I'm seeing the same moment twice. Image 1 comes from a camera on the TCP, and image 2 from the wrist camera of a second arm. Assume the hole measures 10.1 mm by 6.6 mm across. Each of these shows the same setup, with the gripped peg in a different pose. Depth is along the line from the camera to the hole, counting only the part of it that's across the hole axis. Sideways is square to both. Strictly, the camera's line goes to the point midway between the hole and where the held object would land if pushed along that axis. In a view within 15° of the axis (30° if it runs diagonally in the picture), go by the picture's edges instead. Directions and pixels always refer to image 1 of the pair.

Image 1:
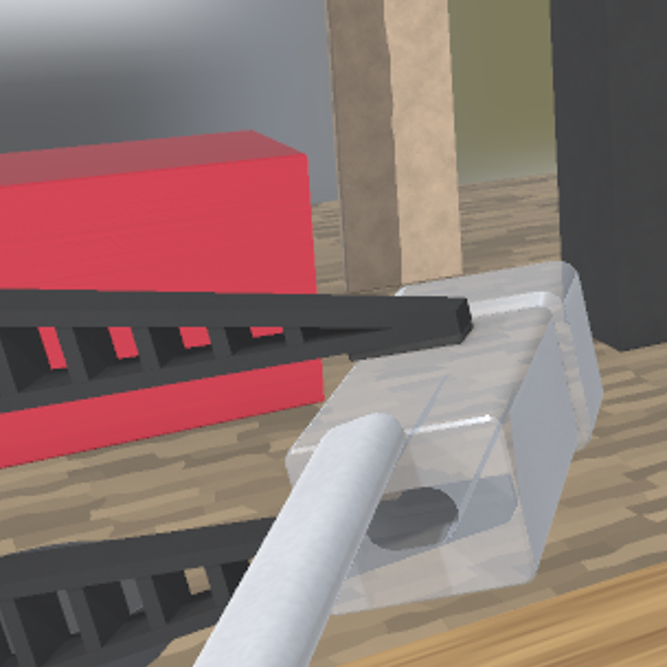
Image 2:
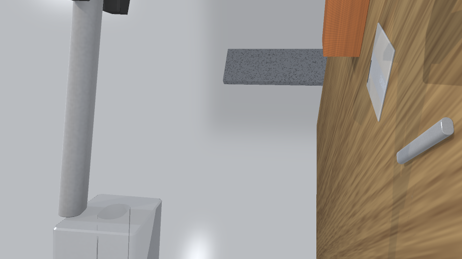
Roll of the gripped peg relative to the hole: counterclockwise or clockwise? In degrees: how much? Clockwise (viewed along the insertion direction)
Counterclockwise, 11 degrees
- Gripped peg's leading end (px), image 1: [362, 442]

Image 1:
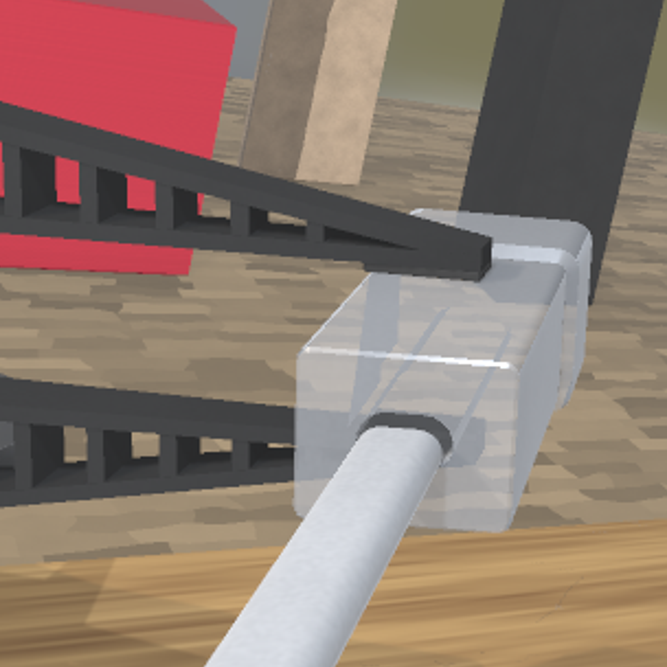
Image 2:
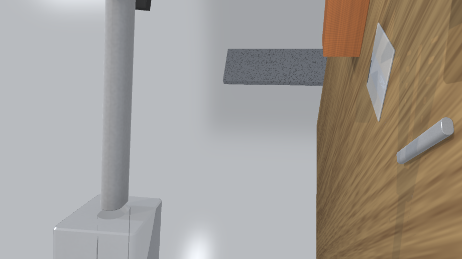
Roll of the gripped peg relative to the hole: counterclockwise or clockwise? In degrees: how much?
0 degrees
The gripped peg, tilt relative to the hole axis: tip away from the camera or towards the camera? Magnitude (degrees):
0 degrees
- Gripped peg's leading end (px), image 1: [399, 451]
